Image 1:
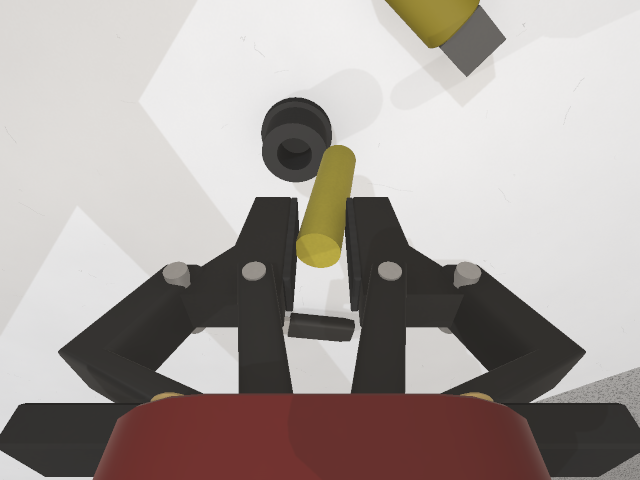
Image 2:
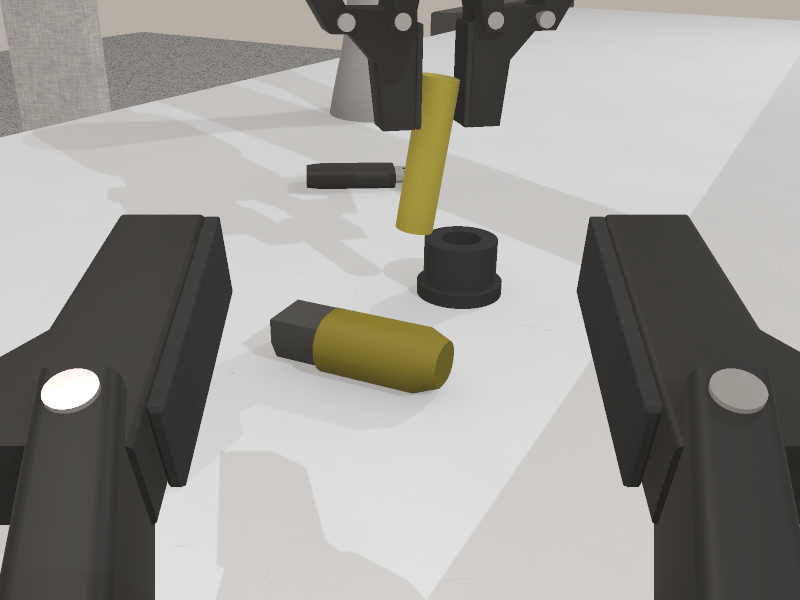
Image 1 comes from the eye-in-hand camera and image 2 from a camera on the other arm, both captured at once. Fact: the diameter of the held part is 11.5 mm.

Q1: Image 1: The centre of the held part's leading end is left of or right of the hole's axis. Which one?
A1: Right
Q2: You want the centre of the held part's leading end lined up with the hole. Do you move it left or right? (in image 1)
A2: Left
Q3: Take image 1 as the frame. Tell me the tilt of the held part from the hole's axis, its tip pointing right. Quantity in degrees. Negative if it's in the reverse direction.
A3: 9
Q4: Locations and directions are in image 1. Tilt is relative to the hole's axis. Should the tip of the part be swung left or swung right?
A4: It should be swung left.
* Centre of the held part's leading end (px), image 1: (339, 160)
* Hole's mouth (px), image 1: (294, 154)
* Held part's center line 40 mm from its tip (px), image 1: (321, 236)
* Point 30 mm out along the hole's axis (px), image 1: (288, 205)
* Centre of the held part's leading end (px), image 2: (414, 228)
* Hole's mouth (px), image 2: (461, 238)
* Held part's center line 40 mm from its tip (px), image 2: (437, 96)
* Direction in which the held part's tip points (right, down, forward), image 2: [-0.16, 0.91, 0.38]
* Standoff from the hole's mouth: 4.4 mm
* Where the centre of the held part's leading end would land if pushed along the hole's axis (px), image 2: (413, 242)
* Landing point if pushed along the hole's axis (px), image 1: (338, 154)
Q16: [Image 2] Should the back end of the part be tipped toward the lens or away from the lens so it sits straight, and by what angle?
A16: Toward the lens, 3°
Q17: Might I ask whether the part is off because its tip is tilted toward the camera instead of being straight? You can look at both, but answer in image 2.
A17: Yes
